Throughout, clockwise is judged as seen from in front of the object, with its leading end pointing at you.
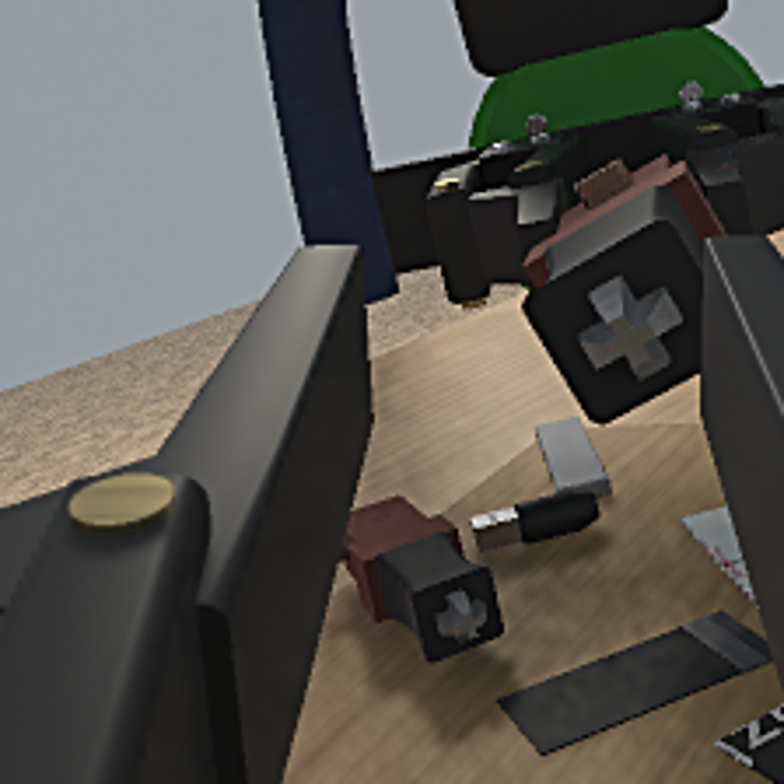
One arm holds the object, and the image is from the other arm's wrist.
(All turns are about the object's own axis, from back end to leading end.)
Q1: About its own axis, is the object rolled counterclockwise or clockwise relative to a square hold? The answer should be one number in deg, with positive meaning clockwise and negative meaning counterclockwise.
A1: -19.1
